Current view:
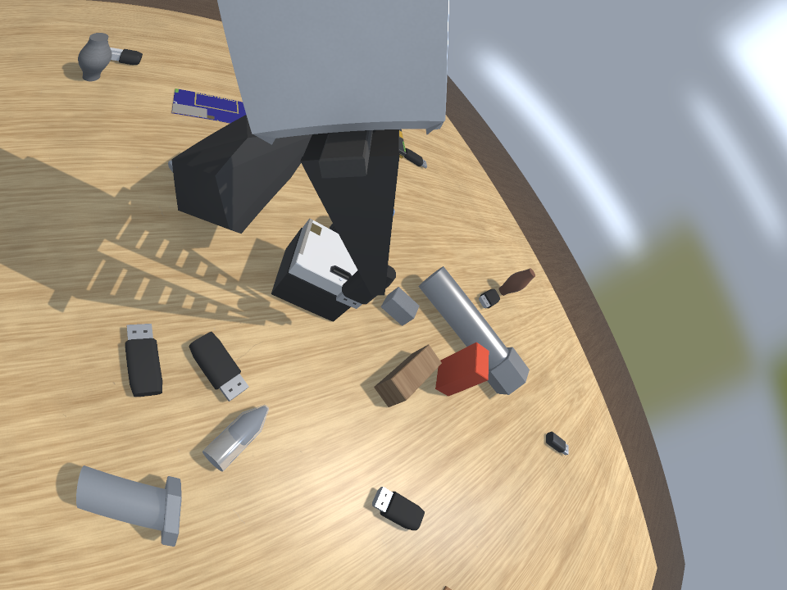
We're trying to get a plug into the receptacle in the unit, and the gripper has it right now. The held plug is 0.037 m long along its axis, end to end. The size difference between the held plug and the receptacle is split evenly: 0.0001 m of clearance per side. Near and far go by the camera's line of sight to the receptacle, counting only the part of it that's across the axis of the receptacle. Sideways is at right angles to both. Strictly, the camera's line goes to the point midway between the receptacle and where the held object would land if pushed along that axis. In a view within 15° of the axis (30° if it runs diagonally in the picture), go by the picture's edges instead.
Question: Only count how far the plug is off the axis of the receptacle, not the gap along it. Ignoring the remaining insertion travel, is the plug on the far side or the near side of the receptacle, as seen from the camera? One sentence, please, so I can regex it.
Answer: It is on the near side.

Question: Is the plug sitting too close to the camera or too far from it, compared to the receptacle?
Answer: Too close

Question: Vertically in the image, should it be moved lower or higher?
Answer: Higher
